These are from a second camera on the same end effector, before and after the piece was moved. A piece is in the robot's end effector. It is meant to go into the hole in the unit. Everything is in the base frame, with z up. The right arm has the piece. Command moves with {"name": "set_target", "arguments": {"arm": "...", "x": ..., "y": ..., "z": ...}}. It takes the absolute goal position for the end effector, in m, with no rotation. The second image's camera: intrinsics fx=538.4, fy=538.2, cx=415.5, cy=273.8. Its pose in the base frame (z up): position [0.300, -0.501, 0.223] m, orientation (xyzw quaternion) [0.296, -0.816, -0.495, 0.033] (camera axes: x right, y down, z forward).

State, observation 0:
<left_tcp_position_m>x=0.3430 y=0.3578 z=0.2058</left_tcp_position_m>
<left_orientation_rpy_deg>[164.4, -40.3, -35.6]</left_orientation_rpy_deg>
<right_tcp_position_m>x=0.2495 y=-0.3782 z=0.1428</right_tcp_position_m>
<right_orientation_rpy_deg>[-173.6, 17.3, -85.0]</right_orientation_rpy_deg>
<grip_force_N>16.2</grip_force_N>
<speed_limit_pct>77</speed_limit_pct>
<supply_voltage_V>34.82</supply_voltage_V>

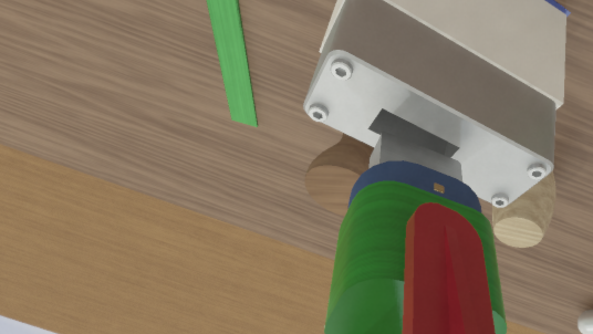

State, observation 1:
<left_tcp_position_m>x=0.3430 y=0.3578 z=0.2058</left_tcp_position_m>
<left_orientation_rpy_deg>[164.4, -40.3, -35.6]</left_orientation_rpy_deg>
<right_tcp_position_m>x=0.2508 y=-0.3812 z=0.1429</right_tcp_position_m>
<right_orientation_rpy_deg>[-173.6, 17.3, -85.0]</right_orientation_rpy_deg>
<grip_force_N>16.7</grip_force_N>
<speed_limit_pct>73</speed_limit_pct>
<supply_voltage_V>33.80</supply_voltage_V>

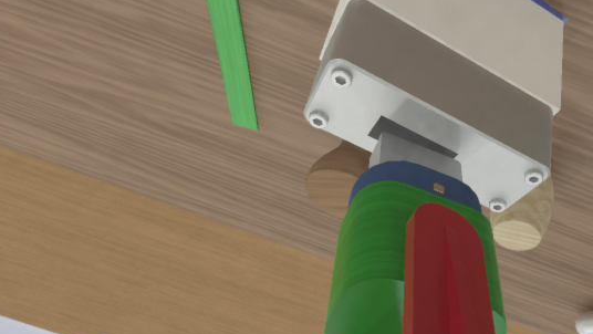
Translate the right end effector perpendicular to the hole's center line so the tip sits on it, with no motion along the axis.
{"name": "set_target", "arguments": {"arm": "right", "x": 0.2529, "y": -0.3813, "z": 0.1431}}

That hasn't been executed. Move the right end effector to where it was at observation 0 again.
{"name": "set_target", "arguments": {"arm": "right", "x": 0.2495, "y": -0.3782, "z": 0.1428}}

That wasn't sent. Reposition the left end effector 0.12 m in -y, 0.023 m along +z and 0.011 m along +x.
{"name": "set_target", "arguments": {"arm": "left", "x": 0.3540, "y": 0.2378, "z": 0.2288}}
